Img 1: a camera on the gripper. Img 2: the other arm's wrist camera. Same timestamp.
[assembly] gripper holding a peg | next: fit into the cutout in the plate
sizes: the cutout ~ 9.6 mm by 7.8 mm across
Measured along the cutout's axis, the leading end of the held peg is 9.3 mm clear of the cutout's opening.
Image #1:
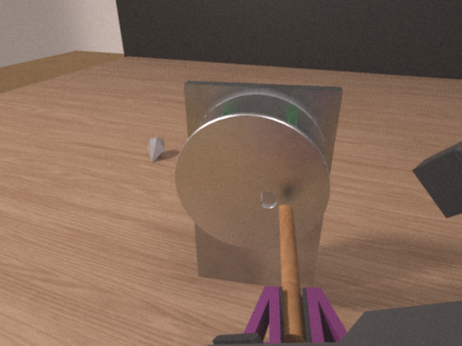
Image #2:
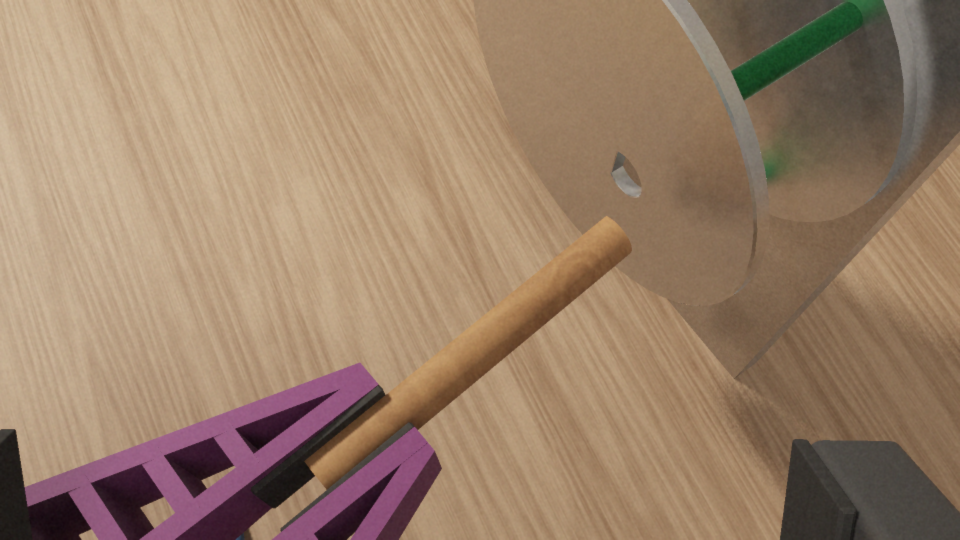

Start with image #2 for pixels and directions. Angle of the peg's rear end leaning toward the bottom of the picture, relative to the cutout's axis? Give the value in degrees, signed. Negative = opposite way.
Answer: 6

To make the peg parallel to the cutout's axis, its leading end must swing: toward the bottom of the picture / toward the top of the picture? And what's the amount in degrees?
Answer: down, 6°

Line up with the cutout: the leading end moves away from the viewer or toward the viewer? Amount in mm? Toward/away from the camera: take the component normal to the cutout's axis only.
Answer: away, 3 mm

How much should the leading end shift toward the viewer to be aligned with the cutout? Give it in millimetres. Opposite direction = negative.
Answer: -3

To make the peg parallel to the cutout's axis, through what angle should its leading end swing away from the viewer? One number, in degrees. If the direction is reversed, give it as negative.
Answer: 1

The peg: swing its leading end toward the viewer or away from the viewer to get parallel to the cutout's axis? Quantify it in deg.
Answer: away, 1°
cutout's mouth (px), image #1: (267,199)
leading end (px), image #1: (284,211)
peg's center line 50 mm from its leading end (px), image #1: (289,300)
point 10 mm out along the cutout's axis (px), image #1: (265,211)
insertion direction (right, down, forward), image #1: [0.19, -0.48, 0.86]
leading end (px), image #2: (614,234)
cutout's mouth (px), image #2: (623,174)
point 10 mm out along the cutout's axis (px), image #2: (580,201)
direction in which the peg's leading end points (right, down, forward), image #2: [0.76, -0.60, 0.24]
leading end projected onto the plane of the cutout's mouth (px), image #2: (654,208)
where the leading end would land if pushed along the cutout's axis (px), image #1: (285,201)
